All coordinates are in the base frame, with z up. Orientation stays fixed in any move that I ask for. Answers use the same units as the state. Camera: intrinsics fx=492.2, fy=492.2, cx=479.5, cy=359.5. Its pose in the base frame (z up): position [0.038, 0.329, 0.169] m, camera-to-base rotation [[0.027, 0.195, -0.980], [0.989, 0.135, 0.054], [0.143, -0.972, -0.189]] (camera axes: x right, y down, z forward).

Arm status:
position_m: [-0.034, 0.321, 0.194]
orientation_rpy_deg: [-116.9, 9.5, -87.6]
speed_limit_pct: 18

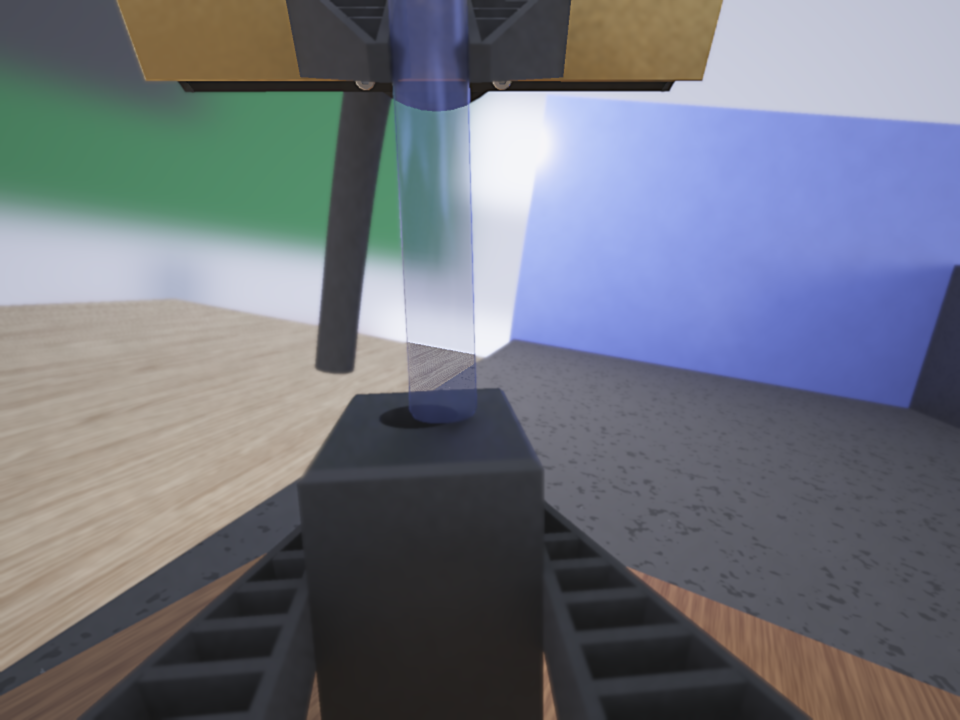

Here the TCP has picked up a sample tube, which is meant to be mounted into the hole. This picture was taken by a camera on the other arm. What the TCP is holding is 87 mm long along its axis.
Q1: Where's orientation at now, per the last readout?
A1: [-116.9, 9.5, -87.6]
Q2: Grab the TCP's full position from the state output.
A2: [-0.034, 0.321, 0.194]
